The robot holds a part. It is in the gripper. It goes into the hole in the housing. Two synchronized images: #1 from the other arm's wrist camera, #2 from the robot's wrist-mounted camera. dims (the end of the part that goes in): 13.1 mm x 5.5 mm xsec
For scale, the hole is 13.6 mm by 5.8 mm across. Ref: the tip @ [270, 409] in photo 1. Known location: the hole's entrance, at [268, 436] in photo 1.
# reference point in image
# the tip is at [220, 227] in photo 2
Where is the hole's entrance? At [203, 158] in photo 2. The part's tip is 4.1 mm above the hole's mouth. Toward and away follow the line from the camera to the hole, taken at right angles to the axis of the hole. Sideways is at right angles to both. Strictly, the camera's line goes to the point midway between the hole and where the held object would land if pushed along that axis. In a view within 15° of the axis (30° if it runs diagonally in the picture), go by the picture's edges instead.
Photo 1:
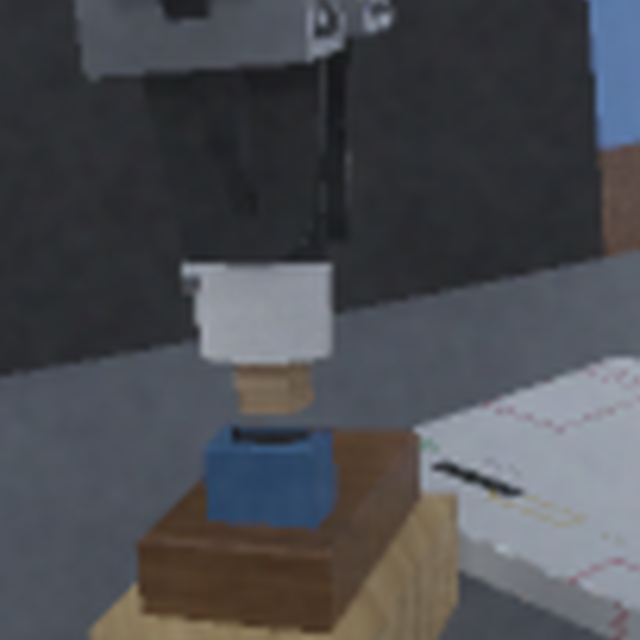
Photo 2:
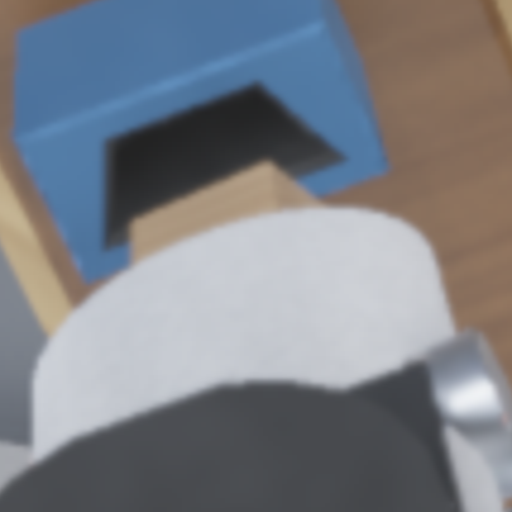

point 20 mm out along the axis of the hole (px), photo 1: [260, 318]
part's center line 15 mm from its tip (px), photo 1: [264, 320]
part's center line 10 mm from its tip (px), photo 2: [234, 337]
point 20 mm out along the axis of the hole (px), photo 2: [227, 379]
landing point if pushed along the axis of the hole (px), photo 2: [216, 186]
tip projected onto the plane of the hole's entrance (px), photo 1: [272, 432]
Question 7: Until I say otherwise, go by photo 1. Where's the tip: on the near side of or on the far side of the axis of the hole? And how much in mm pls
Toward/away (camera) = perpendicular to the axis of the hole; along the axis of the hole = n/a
1.9 mm to the far side
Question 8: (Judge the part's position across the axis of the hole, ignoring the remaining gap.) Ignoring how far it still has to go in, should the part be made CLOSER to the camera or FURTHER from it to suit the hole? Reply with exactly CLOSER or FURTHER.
CLOSER
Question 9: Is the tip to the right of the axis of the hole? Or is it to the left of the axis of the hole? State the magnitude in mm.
0.7 mm right
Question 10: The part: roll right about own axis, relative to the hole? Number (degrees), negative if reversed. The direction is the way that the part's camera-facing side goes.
3
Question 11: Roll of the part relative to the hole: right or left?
right
